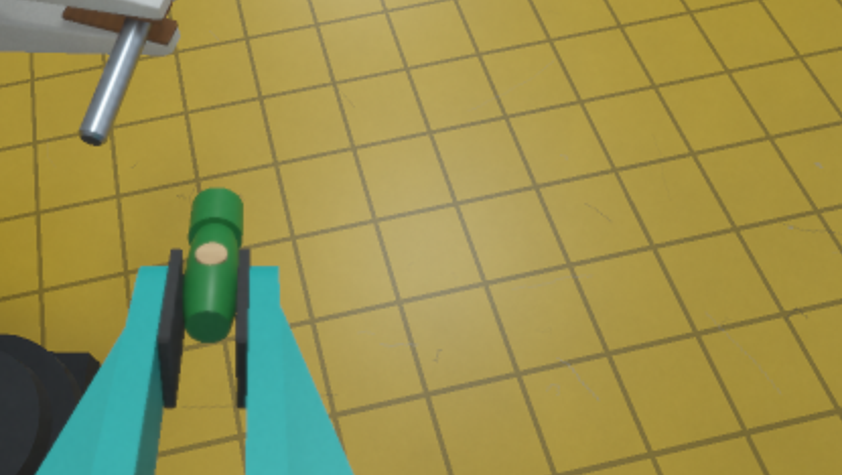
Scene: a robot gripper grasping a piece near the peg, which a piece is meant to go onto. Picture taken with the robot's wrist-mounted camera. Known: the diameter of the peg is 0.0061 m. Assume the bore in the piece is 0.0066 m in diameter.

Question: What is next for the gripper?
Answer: Tilt the piece's tail end 4° left and 32° away from the camera, pivoting on its leading end. Move the piece 2.87 cm left and 0.35 cm toward the camera. Then guide it straight on.
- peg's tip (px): (90, 140)
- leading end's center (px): (217, 207)
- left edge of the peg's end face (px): (80, 137)
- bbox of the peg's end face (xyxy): [80, 135, 101, 146]
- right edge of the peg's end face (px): (101, 144)
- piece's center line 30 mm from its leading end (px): (208, 316)
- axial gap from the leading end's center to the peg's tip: 0.37 cm
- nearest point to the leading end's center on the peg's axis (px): (84, 156)
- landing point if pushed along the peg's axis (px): (222, 191)
